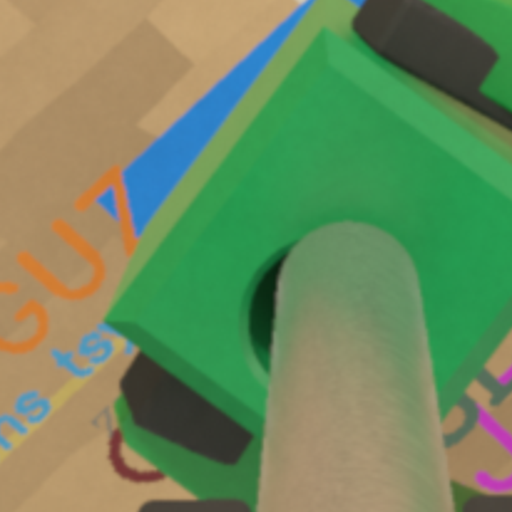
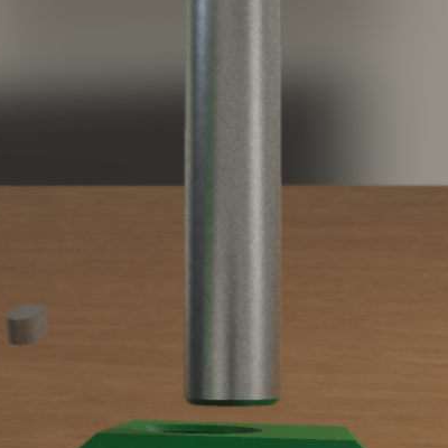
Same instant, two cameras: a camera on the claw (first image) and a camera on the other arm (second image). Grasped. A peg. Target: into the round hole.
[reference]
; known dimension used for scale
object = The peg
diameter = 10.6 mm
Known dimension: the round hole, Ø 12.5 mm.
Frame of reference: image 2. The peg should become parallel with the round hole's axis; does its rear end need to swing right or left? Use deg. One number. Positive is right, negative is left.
1.3
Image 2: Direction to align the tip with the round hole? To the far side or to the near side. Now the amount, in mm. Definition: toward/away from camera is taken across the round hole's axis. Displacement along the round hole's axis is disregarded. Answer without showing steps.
0.5 mm to the near side
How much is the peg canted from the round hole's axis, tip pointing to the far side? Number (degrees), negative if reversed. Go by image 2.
1.2
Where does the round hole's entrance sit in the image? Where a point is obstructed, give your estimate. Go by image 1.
(329, 324)
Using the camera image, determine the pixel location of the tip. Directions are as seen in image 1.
(348, 288)
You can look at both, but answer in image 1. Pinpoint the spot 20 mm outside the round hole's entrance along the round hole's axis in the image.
(327, 395)
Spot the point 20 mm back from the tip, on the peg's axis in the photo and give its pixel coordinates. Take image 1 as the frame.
(350, 365)
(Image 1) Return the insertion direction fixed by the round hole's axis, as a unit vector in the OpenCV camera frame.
[0.01, -0.01, 1.00]
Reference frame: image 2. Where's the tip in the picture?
(232, 403)
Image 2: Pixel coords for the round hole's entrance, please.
(197, 428)
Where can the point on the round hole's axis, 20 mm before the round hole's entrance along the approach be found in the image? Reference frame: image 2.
(202, 241)
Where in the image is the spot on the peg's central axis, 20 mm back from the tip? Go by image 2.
(232, 217)
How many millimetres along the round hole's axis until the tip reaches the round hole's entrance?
2.7 mm
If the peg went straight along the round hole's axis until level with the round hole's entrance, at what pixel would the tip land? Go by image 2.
(231, 429)
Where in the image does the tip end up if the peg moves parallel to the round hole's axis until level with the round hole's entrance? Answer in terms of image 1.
(348, 281)
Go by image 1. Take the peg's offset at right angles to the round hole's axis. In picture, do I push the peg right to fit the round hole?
No
